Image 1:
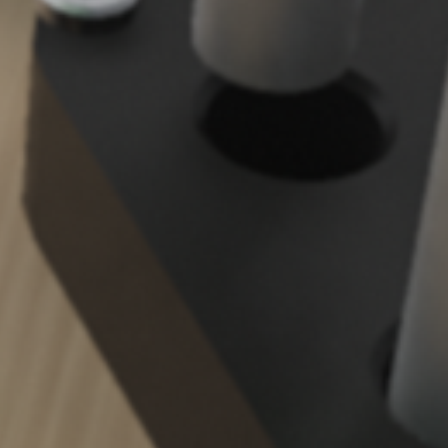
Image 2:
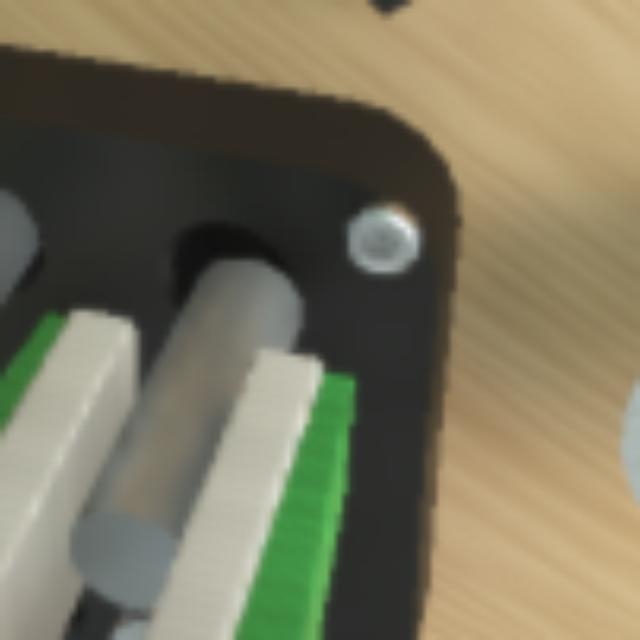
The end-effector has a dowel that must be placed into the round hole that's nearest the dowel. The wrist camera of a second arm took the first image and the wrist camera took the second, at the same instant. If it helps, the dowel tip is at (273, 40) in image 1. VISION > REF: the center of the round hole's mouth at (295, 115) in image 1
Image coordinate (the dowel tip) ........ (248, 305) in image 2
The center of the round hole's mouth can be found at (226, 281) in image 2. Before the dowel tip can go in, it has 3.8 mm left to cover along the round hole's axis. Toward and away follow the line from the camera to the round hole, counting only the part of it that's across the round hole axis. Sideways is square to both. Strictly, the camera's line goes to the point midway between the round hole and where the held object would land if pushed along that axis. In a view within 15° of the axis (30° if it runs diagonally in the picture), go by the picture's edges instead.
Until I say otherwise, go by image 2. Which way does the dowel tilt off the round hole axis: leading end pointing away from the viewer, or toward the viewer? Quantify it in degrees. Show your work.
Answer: If it were straight, the dowel would be seen about 39° from end-on
It's seen about 39° from end-on
Its tail end leans 39 - 39 = 0°
Answer: 0°
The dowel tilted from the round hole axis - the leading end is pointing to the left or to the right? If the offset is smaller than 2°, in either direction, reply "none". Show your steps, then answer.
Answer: Leading end at (248, 305)
30 mm back along its center line: (145, 530)
If it were straight, that would be at (148, 530)
The difference has a component of 2.9 px to the left
At about 13.14 px/mm, that's 2.9 / 13.14 = 0.2 mm
Its tail end leans asin(0.2 / 30) = 0° that way
Answer: none
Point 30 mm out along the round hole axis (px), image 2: (125, 494)
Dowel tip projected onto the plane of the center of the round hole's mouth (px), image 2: (259, 282)
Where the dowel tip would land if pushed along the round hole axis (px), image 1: (266, 87)
